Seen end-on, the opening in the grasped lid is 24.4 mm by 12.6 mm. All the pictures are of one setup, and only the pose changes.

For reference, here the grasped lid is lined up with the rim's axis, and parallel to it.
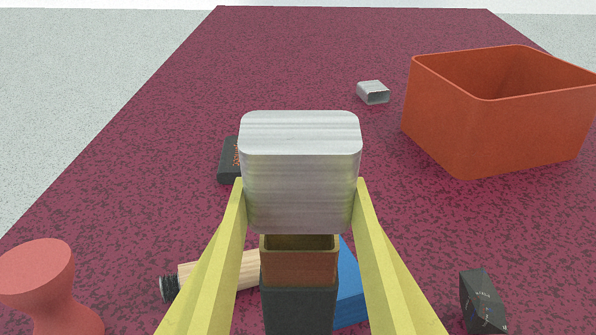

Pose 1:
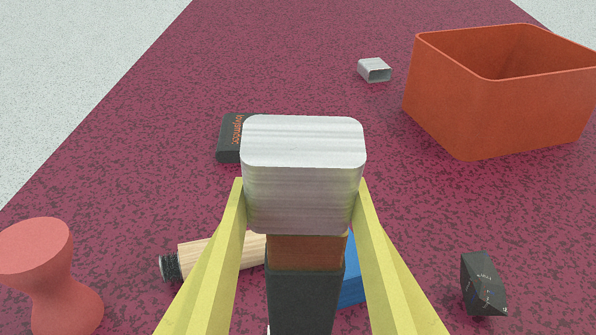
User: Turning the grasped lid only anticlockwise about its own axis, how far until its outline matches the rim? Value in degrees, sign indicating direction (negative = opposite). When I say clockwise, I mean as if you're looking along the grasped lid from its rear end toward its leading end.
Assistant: 0
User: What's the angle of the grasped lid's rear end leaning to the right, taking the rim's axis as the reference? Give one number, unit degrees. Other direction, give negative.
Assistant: 1
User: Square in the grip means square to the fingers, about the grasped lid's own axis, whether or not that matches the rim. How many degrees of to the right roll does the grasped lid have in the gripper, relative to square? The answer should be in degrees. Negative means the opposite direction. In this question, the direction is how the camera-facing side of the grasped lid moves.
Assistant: 0
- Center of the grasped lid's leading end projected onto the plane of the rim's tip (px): (298, 220)
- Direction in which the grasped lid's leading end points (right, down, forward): [-0.03, 0.63, 0.78]
